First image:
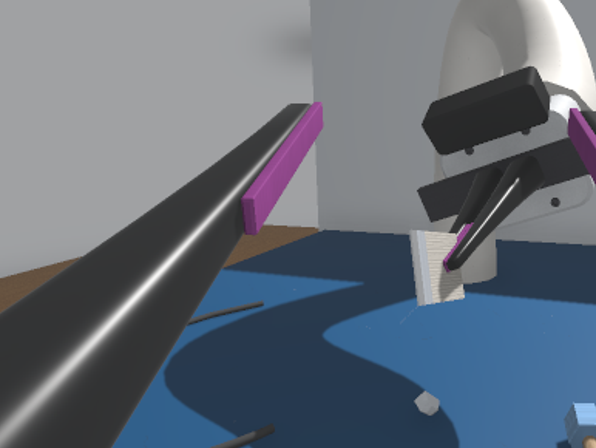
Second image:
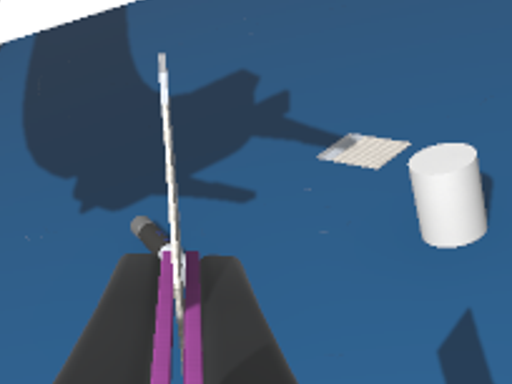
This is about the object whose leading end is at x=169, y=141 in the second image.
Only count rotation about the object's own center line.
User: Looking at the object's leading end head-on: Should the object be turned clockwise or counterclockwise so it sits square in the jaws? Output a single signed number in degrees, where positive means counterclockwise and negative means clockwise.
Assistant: 5
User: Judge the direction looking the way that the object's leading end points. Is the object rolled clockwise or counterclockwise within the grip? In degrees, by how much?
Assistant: 5° counterclockwise
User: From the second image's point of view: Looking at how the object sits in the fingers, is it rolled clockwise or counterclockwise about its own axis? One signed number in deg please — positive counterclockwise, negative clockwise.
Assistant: 5
